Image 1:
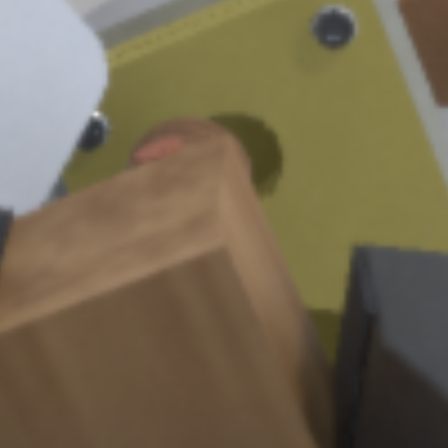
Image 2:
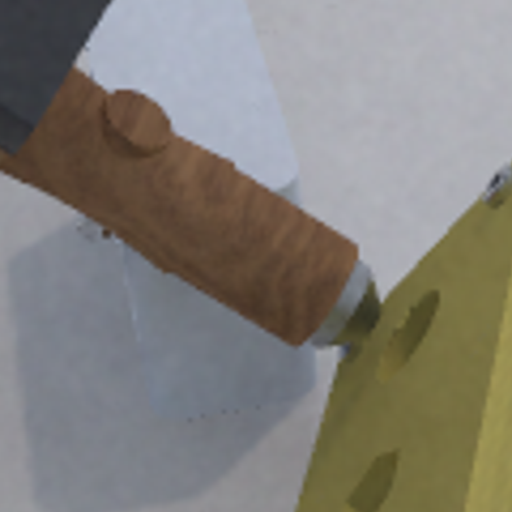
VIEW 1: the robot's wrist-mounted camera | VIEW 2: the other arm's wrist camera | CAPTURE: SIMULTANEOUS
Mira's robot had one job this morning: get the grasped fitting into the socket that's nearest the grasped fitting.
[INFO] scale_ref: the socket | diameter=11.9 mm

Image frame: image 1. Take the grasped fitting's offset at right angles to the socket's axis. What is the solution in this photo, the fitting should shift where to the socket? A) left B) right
B
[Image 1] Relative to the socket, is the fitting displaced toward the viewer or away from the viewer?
Toward the viewer
